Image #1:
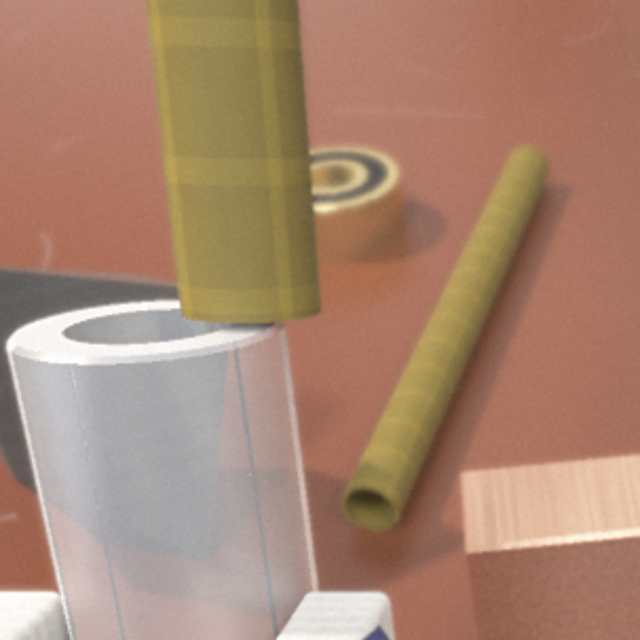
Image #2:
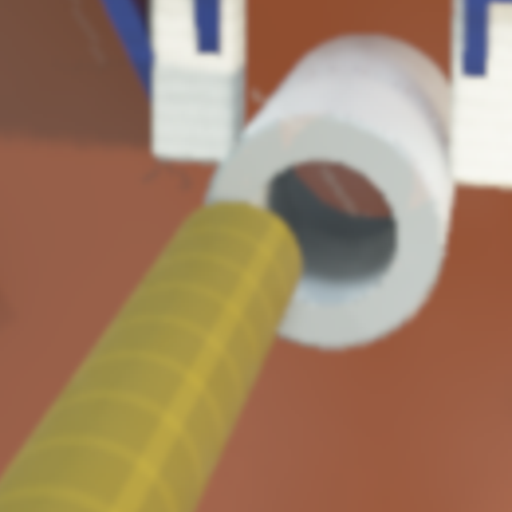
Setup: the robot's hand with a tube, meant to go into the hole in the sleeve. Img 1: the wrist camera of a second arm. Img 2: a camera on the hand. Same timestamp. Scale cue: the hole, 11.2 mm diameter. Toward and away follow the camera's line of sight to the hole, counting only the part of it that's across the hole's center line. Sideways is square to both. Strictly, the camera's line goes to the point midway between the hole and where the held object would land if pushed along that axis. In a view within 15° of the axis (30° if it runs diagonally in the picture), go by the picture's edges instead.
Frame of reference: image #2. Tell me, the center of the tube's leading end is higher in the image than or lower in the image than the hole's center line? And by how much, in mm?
2 mm lower
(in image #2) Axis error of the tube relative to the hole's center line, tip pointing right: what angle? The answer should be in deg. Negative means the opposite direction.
2
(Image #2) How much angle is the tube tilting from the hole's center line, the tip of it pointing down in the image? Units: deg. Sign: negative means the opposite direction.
-3
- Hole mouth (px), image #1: [149, 325]
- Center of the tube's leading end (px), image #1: [252, 311]
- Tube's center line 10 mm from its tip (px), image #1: [238, 165]
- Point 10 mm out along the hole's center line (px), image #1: [123, 176]
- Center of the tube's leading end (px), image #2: [237, 262]
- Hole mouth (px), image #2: [324, 233]
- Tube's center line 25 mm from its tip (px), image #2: [187, 349]
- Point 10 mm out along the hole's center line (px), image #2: [313, 256]
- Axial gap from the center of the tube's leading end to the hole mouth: 0 mm
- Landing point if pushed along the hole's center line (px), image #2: [237, 261]
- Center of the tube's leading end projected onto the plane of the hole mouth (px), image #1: [253, 317]
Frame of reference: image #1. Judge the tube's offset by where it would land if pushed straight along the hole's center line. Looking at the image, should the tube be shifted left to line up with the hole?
Yes
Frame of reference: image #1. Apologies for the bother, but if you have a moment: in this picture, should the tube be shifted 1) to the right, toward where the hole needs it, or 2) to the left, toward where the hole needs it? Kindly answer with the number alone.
2
